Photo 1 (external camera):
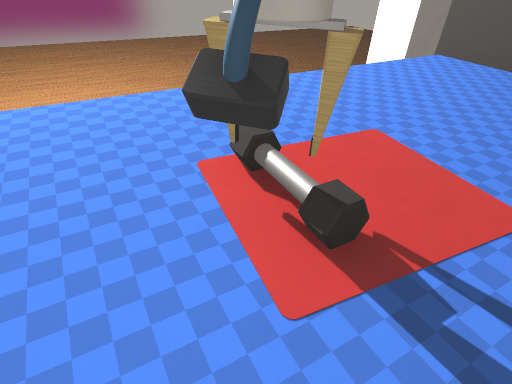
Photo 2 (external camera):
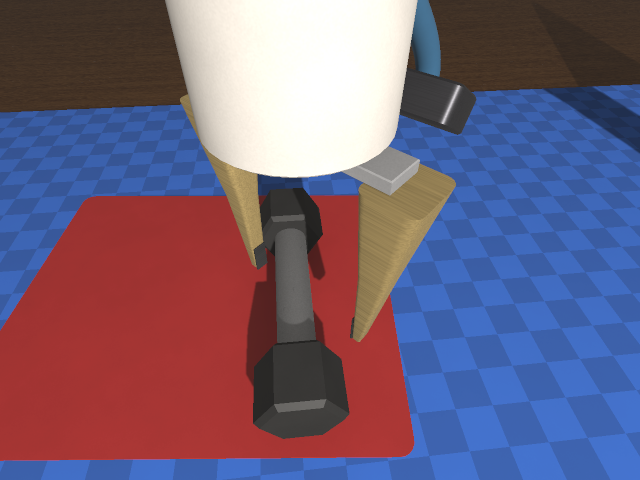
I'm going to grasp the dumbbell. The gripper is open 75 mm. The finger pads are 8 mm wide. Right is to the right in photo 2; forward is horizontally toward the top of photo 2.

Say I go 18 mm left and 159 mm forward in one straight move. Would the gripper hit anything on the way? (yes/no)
no
